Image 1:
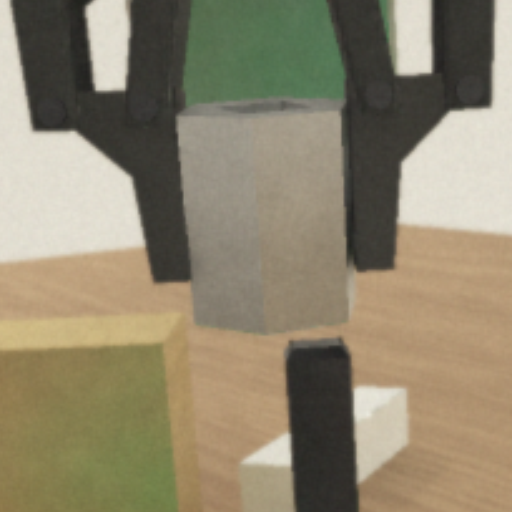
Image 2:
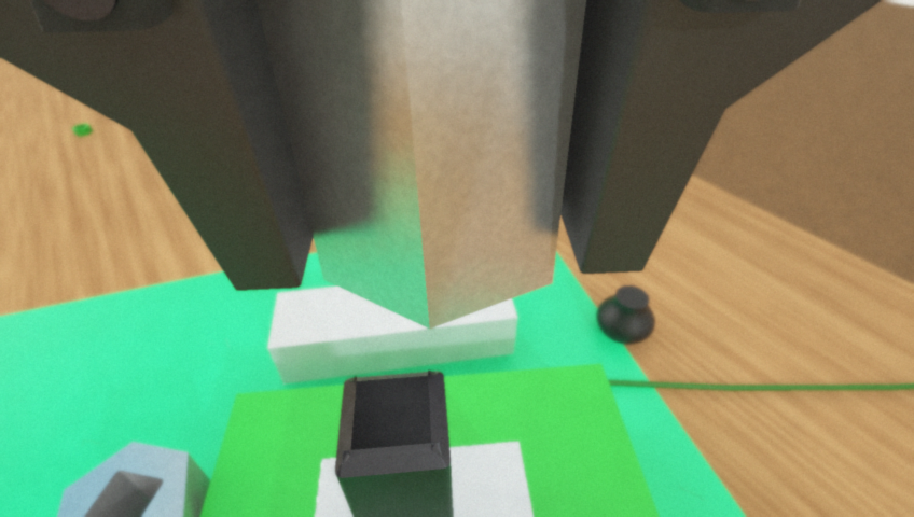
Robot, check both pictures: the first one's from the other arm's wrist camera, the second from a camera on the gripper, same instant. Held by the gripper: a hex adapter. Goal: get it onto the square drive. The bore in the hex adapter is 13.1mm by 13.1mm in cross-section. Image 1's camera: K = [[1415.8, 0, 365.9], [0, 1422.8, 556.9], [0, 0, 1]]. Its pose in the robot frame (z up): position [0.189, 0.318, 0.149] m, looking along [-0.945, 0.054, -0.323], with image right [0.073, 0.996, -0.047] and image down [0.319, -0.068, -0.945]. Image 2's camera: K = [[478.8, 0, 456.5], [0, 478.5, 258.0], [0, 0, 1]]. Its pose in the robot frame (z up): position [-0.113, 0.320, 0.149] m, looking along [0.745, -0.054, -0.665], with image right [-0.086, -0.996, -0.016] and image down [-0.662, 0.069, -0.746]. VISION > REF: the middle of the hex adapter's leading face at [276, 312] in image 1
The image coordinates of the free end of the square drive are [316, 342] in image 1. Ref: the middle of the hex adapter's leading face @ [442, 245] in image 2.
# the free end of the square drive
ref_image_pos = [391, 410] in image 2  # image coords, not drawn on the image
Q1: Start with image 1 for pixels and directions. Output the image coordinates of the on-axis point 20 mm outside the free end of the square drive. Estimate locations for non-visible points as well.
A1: [310, 236]

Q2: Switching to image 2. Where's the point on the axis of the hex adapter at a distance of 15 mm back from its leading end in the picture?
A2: [435, 136]

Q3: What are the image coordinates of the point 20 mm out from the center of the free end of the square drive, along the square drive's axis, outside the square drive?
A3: [367, 287]

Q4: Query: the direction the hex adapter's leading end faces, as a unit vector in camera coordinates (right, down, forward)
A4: [0.03, 0.80, 0.60]

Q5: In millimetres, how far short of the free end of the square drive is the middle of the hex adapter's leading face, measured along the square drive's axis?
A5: 9 mm

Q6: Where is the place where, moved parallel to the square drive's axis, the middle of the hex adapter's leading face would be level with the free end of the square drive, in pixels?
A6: [444, 293]

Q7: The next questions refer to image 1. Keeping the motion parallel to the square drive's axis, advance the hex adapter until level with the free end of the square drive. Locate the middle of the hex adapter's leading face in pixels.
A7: [280, 363]

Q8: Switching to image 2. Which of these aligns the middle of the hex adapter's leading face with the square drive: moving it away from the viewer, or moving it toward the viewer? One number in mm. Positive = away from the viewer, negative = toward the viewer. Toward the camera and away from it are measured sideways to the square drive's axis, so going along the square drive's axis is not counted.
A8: -18

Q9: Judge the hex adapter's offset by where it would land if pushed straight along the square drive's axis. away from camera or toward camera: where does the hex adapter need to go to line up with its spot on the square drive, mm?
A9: toward camera, 18 mm

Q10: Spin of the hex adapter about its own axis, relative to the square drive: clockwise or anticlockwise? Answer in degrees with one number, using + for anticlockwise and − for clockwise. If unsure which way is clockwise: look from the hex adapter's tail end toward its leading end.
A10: 22

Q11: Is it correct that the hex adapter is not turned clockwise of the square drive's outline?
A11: Yes

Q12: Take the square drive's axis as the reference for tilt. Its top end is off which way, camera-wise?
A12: Away from the camera.

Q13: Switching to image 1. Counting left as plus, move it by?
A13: -7 mm

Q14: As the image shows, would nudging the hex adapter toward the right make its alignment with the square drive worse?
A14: No

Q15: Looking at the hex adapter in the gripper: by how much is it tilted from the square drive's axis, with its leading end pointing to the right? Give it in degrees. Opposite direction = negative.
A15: 0
